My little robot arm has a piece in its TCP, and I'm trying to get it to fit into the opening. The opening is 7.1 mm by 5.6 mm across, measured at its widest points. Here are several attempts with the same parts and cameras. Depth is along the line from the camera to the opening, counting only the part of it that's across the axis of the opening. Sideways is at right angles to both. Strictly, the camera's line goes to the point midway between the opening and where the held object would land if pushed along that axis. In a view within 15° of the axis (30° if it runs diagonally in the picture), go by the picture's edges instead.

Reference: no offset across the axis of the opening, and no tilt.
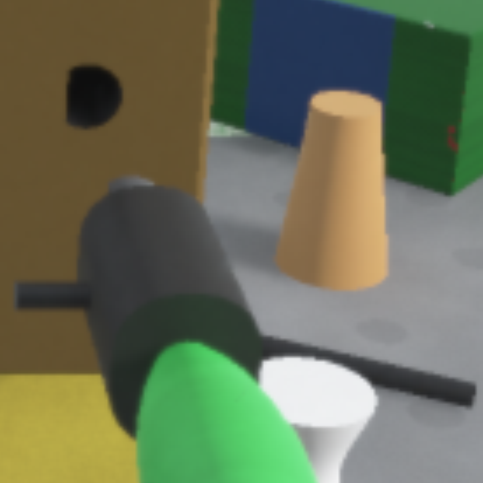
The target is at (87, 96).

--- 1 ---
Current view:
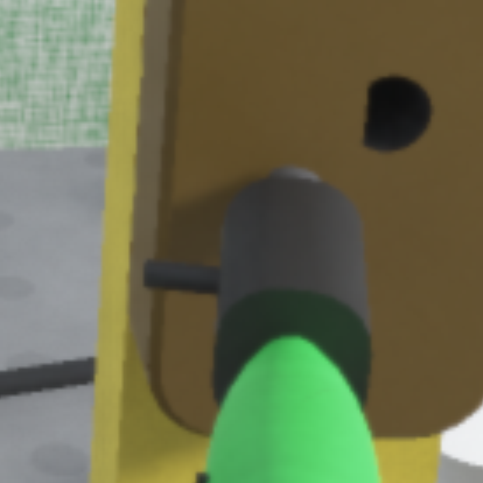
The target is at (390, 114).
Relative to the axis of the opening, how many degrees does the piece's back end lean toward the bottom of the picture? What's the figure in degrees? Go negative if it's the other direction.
2

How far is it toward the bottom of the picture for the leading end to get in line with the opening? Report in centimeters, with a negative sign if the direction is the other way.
-0.77
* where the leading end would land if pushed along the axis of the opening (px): (288, 196)

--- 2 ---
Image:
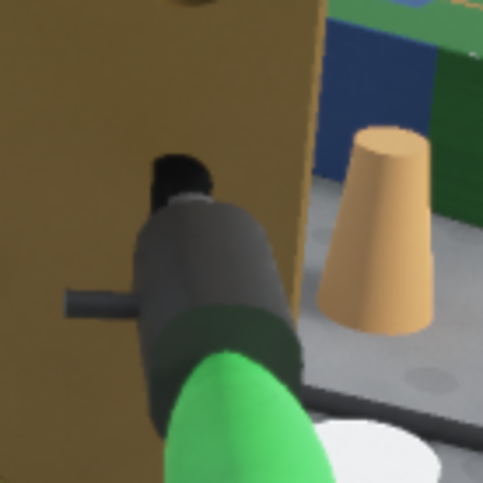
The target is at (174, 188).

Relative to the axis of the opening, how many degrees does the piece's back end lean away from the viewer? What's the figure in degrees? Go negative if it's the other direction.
-3

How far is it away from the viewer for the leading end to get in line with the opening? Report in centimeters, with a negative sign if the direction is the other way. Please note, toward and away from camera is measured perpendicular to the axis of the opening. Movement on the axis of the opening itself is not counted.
-0.02
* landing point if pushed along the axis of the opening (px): (174, 190)

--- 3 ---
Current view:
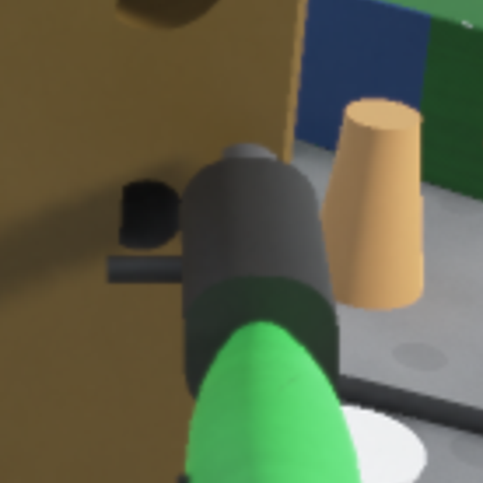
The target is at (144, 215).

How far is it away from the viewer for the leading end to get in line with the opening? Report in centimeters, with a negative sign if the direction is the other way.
0.11
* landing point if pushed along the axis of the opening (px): (240, 167)
